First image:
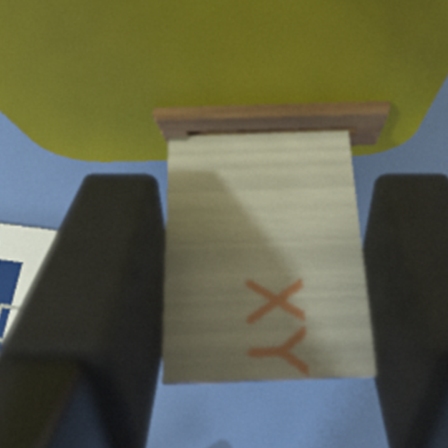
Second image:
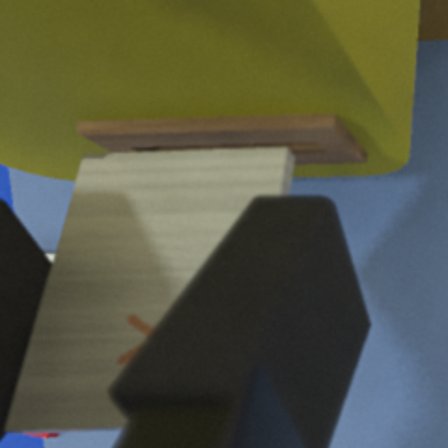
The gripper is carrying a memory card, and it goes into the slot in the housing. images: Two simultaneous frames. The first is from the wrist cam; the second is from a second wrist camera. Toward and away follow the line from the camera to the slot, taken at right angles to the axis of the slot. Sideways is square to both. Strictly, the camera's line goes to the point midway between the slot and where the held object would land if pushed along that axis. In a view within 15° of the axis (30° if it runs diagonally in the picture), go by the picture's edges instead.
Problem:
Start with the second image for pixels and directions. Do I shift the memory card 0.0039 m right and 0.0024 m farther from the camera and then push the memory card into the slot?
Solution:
Not yet. Swing the memory card's tail end 5° farther from the camera, pivoting on its leading end. Twist it 3° counterclockwise, as seen from its tail end. Then make that move, and slide it straight in.
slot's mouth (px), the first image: (271, 133)
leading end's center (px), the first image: (258, 137)
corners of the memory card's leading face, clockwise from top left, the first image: (168, 136), (348, 130), (345, 138), (171, 144)
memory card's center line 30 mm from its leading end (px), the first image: (268, 363)
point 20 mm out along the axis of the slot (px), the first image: (272, 268)
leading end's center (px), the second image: (191, 154)
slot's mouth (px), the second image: (229, 149)
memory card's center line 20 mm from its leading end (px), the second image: (157, 314)
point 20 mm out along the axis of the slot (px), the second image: (205, 301)
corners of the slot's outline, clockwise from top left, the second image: (129, 147), (317, 142), (327, 152), (145, 157)
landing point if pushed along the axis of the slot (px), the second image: (194, 133)
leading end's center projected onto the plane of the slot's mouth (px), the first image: (258, 118)
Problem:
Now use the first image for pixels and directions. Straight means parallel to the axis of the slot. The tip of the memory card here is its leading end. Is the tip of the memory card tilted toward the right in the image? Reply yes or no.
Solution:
no
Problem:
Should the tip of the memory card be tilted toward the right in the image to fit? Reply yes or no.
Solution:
yes
